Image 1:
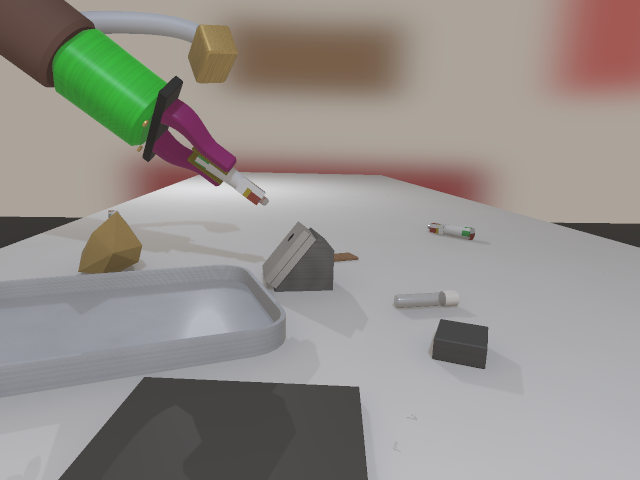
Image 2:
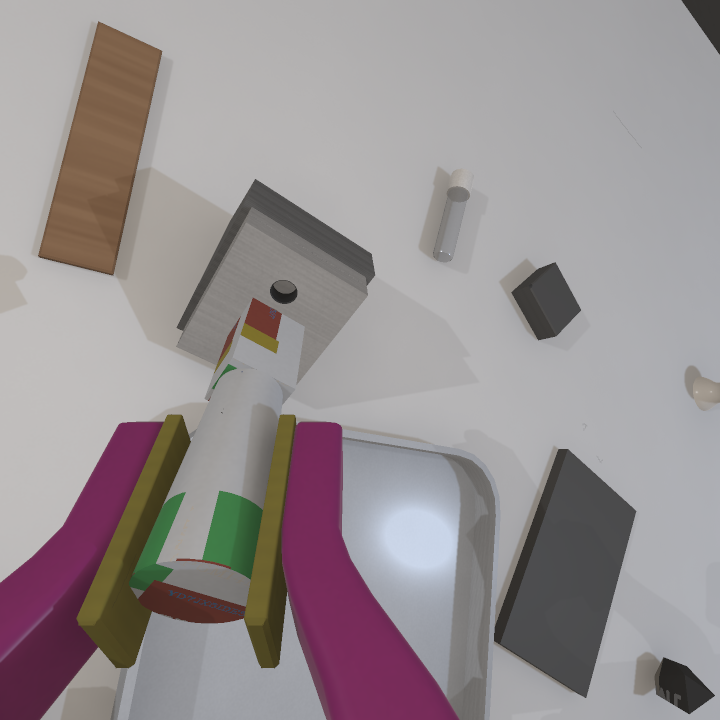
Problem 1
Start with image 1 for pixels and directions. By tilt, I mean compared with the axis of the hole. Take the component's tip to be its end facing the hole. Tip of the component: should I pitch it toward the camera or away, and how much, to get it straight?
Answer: Away, 2°

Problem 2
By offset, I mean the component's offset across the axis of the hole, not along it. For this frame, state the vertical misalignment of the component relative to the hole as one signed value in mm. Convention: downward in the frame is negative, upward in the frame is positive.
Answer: +9.1 mm

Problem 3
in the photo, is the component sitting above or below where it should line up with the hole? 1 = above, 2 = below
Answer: 1

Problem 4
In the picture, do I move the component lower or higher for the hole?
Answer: Move it lower in the picture.

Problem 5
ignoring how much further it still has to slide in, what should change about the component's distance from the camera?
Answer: make it closer
